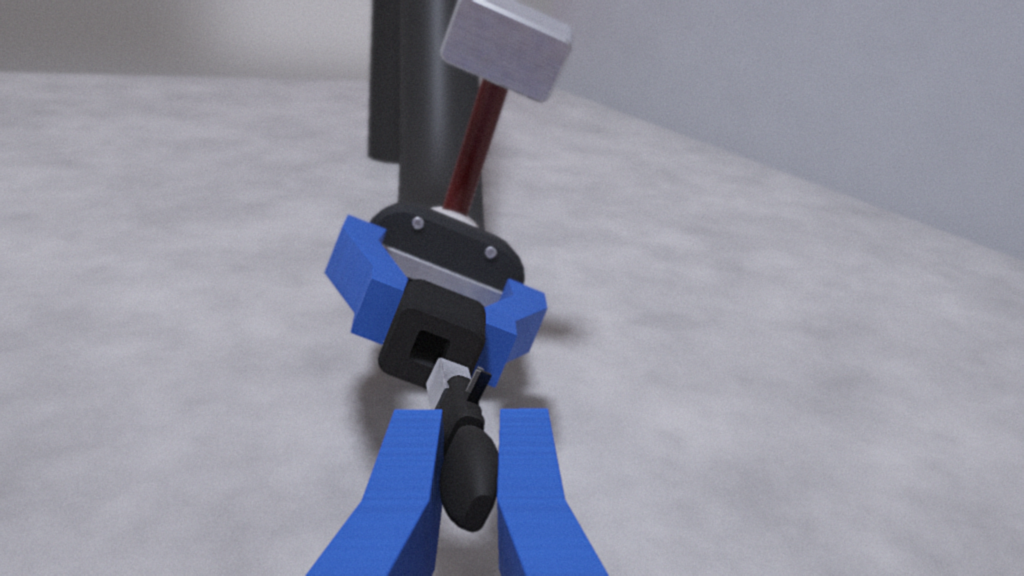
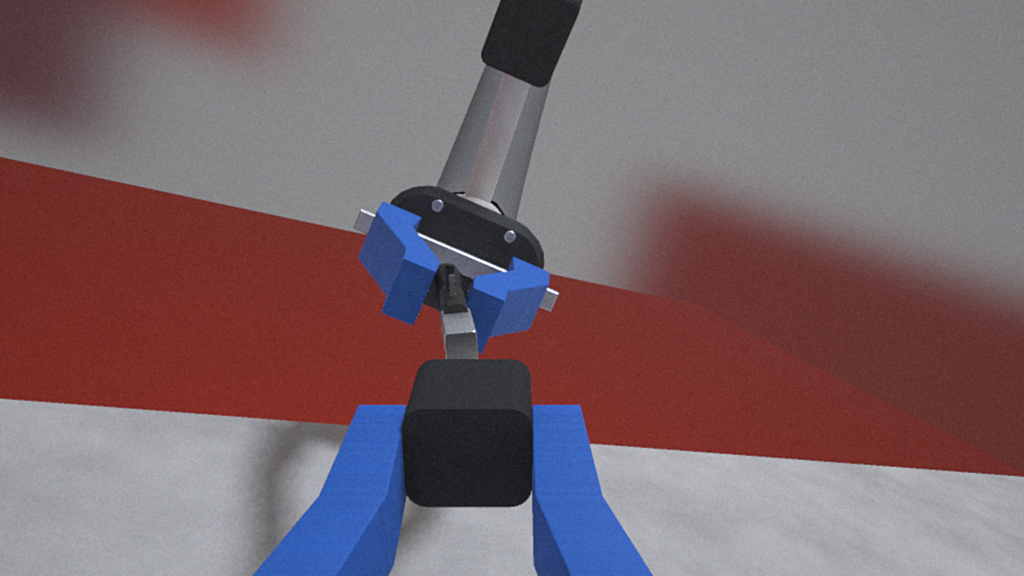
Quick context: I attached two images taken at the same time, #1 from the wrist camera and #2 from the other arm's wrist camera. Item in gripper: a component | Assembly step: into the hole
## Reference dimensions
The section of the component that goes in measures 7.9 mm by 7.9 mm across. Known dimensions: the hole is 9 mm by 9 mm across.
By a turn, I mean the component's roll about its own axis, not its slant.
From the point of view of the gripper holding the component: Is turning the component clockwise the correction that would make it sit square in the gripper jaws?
No
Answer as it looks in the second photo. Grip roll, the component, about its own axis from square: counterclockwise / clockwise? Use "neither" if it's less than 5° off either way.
Counterclockwise
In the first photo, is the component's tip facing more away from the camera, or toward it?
Away
